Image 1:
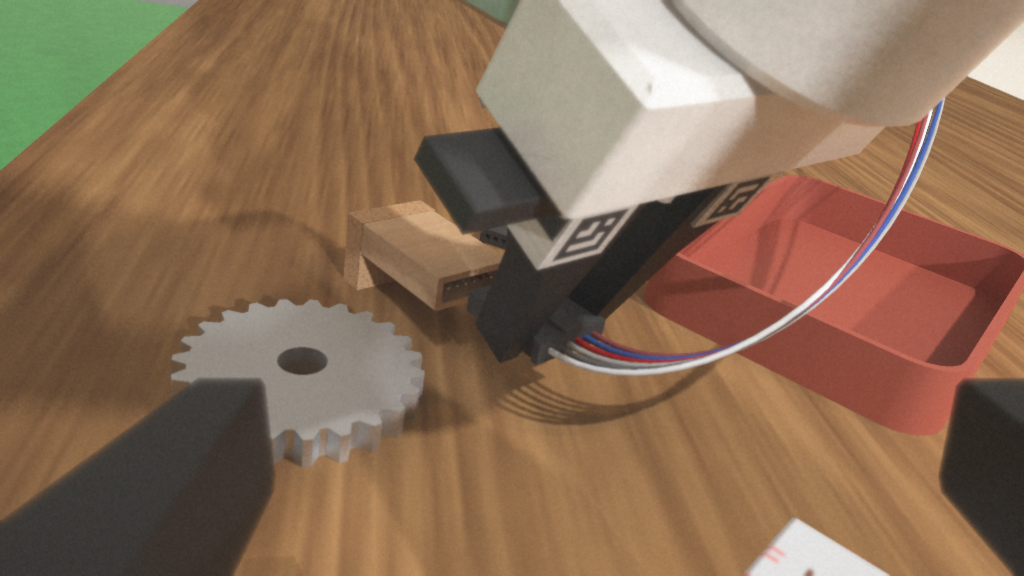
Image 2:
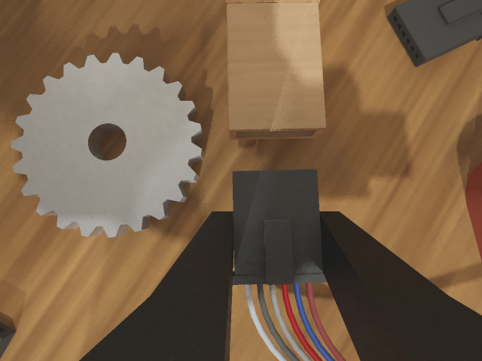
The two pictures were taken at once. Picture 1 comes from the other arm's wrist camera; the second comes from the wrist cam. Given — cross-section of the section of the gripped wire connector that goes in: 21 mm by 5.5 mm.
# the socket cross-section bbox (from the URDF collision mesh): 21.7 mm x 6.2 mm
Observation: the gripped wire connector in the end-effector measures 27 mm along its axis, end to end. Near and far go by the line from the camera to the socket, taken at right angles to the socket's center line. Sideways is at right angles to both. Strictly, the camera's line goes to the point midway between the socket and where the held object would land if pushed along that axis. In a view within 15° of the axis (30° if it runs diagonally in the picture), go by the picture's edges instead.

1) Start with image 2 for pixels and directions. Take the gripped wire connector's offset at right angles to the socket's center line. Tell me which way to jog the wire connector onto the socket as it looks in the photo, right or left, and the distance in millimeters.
Right, 1 millimeter
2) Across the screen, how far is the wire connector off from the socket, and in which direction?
1 mm to the left
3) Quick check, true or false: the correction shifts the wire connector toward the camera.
False
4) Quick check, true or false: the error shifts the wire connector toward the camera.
True
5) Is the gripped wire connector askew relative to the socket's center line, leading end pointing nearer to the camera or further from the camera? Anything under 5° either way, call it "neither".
neither
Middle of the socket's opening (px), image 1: [473, 285]
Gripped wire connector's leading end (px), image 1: [498, 290]
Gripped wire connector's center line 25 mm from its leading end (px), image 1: [565, 337]
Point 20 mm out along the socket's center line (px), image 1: [522, 319]
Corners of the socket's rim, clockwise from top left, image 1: [443, 283], [505, 267], [501, 286], [440, 303]
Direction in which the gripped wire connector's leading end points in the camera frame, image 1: [-0.66, -0.45, 0.60]
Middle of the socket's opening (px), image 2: [275, 134]
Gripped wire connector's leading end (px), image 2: [273, 171]
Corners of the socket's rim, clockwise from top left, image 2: [236, 131], [317, 130], [311, 136], [236, 137]
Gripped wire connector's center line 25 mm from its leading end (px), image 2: [277, 271]
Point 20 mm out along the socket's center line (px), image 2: [278, 206]
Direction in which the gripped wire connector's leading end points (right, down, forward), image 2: [-0.03, -0.99, 0.11]
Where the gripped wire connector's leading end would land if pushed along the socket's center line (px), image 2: [271, 129]
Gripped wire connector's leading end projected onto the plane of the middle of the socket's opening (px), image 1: [471, 272]
